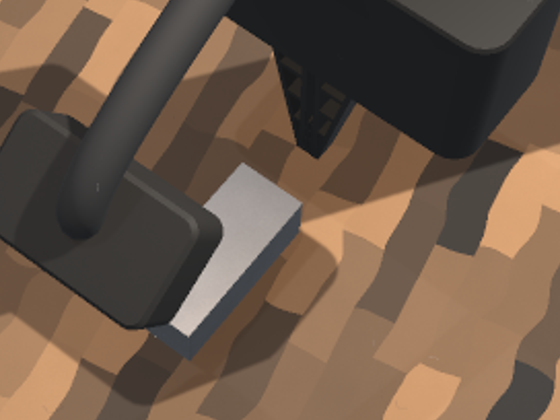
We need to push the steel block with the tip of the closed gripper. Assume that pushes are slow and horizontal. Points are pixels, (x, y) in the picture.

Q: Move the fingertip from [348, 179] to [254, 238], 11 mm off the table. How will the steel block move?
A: It slides along with almost no turn.
